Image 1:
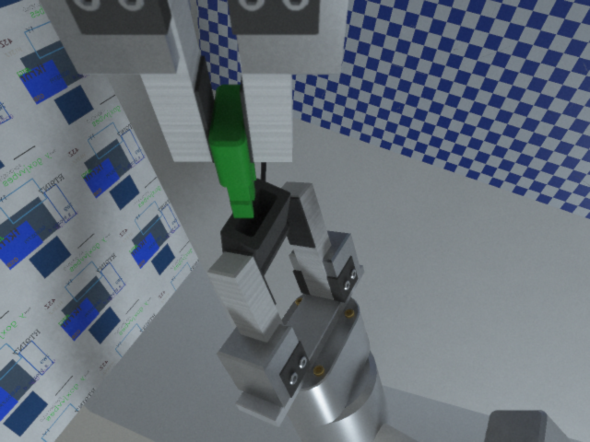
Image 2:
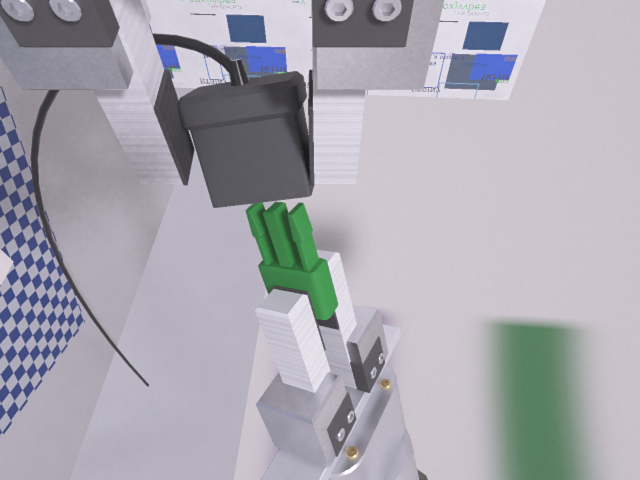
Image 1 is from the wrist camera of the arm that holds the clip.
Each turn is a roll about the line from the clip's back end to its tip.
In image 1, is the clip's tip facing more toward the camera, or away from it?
away
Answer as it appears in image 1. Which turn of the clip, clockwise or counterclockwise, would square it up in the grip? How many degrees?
0 degrees
